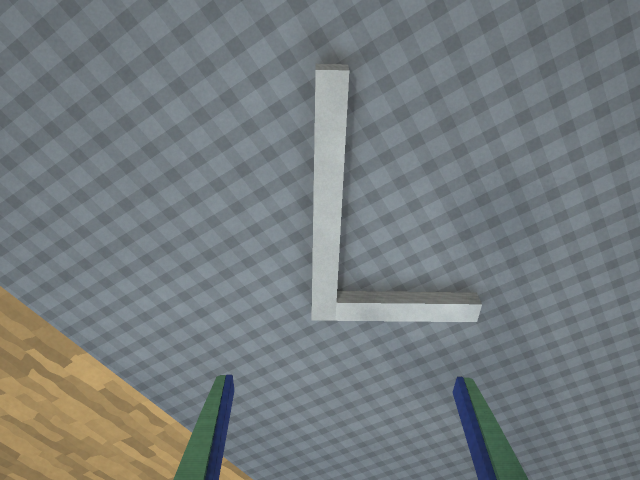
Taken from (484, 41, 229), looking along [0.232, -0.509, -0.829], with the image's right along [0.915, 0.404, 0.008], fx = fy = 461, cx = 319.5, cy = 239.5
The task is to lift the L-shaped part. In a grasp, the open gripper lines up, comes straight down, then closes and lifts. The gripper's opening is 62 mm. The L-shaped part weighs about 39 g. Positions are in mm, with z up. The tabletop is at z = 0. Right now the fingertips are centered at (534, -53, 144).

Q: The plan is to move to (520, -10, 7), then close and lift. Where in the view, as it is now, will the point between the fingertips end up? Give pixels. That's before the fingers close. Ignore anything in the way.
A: (341, 84)

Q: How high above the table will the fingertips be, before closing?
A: 7 mm

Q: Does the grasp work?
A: Yes.

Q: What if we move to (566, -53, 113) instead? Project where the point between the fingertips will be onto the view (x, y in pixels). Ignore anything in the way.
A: (421, 335)
